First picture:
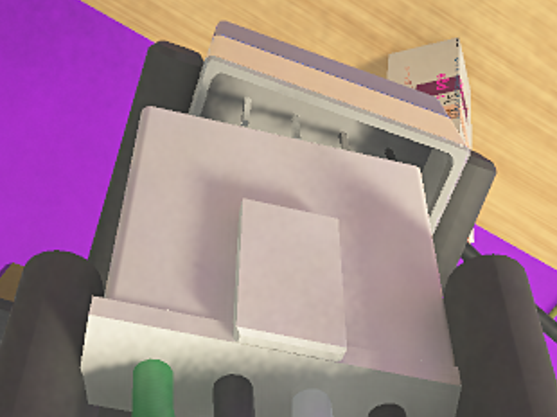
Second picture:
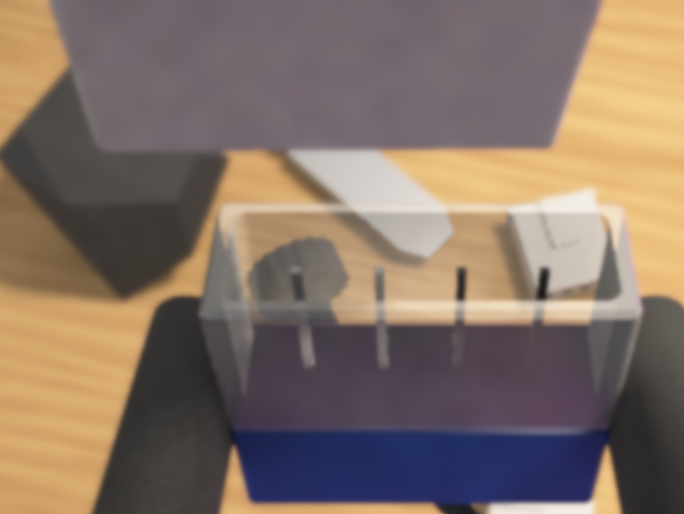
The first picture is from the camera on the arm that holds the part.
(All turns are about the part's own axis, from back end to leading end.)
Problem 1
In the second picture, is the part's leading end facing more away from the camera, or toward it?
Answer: away
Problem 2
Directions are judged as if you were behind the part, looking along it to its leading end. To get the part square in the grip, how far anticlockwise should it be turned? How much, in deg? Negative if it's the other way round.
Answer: +14
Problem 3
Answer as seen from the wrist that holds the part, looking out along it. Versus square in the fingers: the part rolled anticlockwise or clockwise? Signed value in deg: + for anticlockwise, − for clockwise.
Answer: -14
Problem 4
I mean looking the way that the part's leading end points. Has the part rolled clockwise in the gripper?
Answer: yes
